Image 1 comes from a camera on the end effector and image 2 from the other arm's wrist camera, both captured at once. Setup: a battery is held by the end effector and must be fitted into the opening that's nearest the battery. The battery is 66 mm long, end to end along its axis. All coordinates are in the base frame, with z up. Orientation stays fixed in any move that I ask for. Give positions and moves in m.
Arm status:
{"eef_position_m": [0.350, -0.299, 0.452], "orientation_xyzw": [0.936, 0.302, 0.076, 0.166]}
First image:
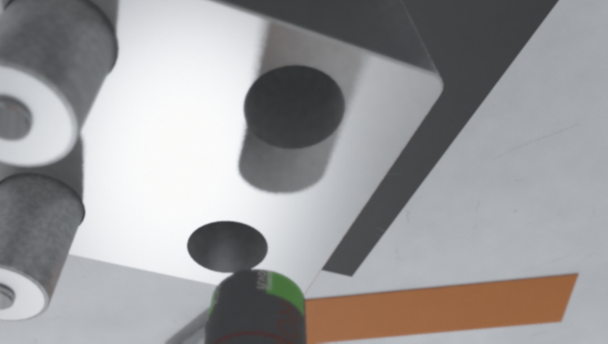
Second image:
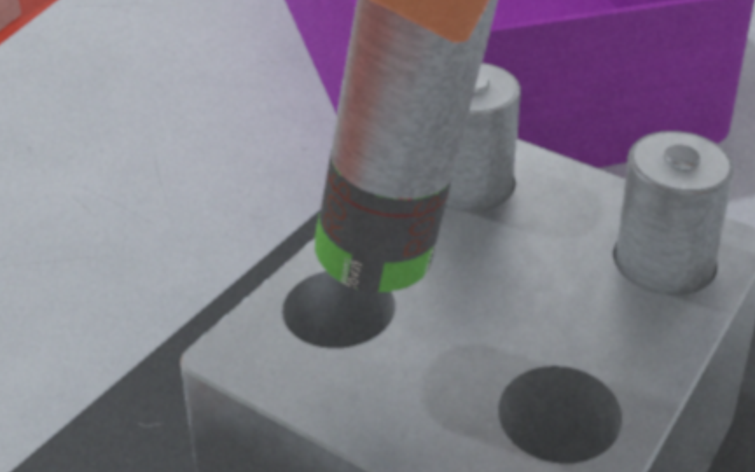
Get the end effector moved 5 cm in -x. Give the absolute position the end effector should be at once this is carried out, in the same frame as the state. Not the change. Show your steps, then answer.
Now at [0.350, -0.299, 0.452]
Move by [-0.050, 0.000, 0.000]
x: 0.350 - 0.050 = 0.300
y: -0.299 + 0.000 = -0.299
z: 0.452 + 0.000 = 0.452
=> [0.300, -0.299, 0.452]
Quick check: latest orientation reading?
[0.936, 0.302, 0.076, 0.166]
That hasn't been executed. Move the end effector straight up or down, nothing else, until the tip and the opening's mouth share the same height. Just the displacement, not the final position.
[0.000, 0.000, -0.020]
